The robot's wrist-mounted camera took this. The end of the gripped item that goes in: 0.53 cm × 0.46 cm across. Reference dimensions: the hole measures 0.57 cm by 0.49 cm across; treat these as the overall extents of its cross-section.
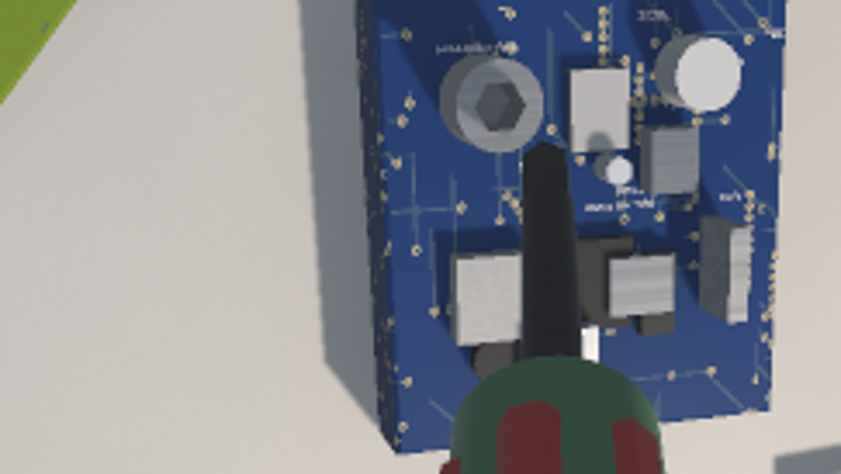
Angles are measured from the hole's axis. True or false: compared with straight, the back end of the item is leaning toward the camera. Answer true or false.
true
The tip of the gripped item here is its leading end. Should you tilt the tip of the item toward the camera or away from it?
toward
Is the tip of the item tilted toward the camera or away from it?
away
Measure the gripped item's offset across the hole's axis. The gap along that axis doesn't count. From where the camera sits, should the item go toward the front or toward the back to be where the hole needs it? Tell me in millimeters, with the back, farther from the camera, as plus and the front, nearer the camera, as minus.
-5.0 mm
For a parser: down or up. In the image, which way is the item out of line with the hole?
down
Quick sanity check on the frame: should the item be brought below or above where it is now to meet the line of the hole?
Above
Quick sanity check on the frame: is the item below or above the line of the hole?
Below
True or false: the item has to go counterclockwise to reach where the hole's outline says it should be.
True.
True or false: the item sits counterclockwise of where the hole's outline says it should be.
False.
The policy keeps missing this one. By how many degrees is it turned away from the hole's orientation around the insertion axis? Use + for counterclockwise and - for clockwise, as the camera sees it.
-20°
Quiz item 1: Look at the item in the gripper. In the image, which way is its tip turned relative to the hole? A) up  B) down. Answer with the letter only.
A
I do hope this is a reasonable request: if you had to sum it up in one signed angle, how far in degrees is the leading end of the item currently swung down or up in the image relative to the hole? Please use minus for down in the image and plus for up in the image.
+23°
